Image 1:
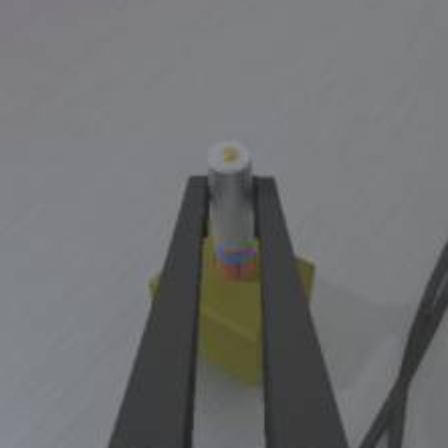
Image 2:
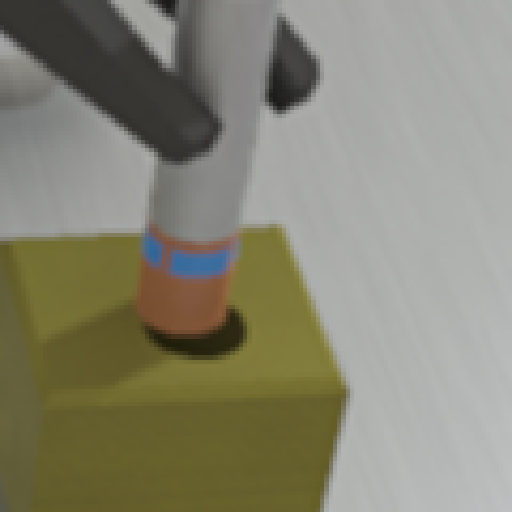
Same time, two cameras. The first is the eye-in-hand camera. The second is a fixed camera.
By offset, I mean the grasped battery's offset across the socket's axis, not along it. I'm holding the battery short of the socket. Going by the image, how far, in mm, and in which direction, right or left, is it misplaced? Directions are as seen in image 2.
2.1 mm, left
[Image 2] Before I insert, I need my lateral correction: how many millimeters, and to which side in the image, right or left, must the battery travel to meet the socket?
2.1 mm, right
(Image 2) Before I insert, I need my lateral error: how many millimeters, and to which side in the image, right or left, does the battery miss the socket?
2.1 mm, left
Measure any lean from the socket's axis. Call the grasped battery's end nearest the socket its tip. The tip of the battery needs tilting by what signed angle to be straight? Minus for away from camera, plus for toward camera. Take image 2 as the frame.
-3°
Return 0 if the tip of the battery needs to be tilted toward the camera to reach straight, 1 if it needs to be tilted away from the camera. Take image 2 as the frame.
1
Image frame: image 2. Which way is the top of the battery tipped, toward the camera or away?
away
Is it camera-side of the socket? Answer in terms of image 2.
No.
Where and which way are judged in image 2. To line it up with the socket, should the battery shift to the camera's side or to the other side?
the camera's side
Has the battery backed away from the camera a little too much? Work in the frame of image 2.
Yes
